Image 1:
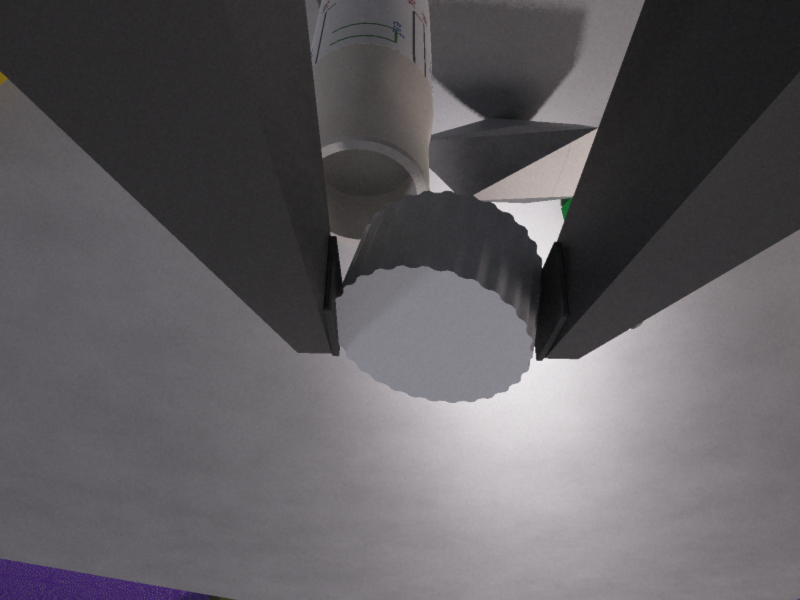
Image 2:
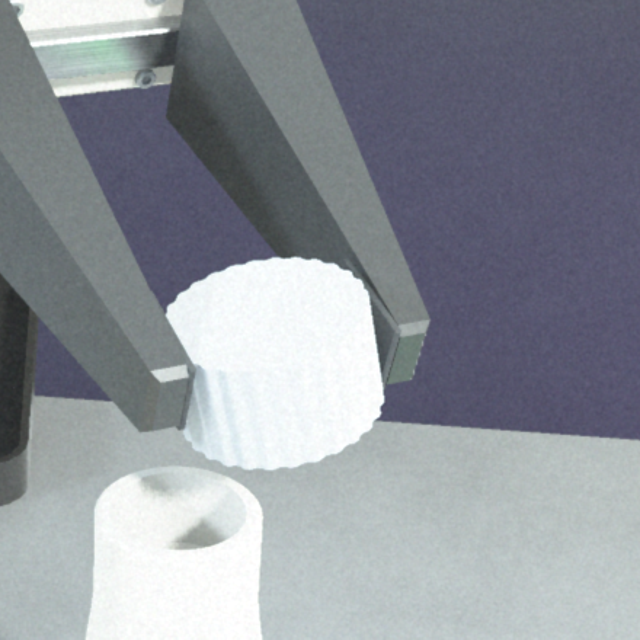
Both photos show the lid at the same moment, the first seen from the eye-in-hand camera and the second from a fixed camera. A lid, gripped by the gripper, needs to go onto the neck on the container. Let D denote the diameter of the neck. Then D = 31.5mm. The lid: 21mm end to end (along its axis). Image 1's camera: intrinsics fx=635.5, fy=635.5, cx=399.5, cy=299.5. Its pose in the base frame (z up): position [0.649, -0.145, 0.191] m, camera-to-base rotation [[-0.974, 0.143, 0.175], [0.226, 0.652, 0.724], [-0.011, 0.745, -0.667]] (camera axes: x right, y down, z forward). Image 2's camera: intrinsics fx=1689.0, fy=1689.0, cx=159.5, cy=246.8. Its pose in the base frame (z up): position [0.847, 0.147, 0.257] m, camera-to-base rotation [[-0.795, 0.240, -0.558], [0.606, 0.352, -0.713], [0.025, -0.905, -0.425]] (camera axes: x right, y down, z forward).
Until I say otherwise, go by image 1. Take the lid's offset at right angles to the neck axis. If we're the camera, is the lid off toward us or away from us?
away from us
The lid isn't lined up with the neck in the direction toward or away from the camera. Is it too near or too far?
Too far
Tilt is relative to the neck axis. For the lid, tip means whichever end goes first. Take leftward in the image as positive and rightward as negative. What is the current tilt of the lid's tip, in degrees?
-13°
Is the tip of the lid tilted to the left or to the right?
The tip is tilted to the right.
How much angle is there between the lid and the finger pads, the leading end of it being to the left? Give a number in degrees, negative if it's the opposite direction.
-13
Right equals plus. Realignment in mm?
-19.5 mm
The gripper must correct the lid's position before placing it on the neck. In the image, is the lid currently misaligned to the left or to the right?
To the right
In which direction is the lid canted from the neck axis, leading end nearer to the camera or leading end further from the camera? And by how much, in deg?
1° further
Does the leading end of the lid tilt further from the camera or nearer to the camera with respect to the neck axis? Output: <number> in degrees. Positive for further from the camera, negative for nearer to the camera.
+1
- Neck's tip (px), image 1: [360, 197]
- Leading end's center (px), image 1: [449, 265]
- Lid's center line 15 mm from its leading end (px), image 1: [435, 318]
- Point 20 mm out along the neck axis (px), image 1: [354, 259]
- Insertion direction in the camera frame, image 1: [0.01, -0.74, 0.67]
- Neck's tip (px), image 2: [178, 510]
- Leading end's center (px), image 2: [281, 406]
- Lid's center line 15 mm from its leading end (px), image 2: [268, 339]
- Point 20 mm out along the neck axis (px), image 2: [181, 418]
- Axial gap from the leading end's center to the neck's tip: 19.3 mm
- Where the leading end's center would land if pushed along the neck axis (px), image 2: [275, 494]
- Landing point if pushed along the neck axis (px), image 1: [446, 205]
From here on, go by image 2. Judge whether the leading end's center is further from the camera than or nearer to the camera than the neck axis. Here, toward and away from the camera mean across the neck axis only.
Further
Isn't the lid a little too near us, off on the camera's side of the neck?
No
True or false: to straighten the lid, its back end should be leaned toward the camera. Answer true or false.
false
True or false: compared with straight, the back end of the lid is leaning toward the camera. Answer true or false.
true
